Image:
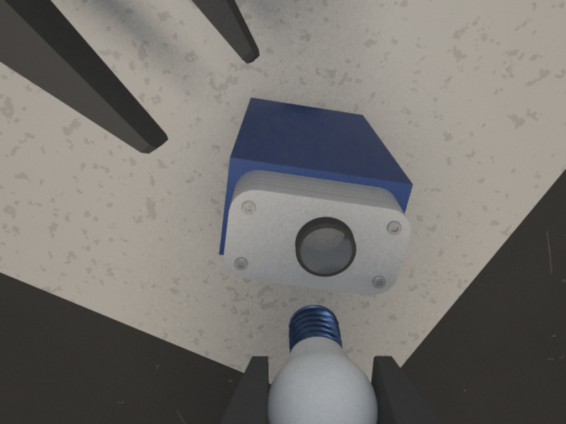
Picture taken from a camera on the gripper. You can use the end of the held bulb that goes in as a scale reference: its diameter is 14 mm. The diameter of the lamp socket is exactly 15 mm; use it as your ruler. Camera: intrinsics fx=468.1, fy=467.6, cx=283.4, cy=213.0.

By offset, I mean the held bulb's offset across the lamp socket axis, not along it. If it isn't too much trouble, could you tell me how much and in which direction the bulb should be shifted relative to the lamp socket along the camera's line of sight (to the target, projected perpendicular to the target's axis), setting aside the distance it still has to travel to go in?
15.2 mm toward the camera
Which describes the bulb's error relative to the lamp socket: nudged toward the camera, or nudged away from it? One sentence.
It's nudged away from the camera.
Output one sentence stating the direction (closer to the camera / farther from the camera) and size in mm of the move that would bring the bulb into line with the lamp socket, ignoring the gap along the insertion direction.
Move it 15.2 mm closer to the camera.
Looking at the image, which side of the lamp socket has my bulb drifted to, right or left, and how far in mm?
Left, 6.2 mm
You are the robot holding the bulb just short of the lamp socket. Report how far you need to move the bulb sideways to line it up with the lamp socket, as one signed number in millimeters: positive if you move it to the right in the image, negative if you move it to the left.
+6.2 mm
